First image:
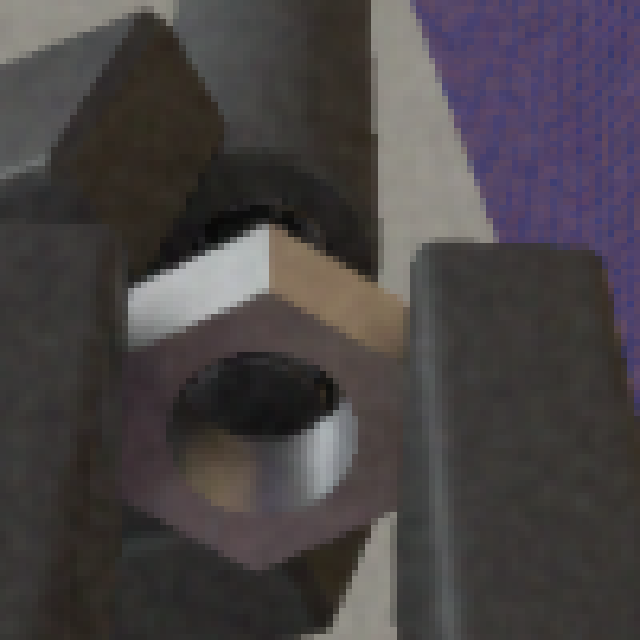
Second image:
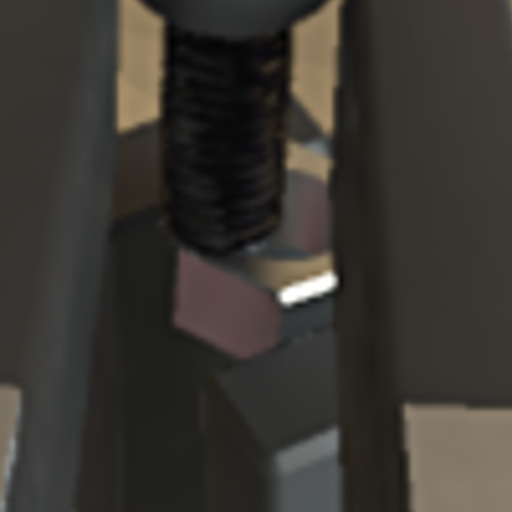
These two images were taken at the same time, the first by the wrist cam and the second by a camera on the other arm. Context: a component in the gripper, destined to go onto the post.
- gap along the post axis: 2.1 mm
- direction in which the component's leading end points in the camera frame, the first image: [0.04, -0.43, 0.90]
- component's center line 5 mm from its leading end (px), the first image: (262, 414)
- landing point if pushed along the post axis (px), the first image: (265, 342)
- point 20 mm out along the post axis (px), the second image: (211, 431)
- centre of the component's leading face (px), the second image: (284, 213)
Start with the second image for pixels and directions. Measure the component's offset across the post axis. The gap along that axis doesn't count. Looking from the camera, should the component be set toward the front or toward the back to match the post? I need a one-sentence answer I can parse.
It should be set toward the front.
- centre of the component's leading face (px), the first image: (264, 361)
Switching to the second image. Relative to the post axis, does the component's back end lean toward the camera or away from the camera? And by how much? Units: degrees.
1° toward
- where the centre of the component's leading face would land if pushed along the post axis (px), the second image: (286, 190)
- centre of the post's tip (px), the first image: (255, 431)
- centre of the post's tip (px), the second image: (220, 217)
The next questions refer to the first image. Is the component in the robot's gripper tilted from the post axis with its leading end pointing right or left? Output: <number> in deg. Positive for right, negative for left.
0
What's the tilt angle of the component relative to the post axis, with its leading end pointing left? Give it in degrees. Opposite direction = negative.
0
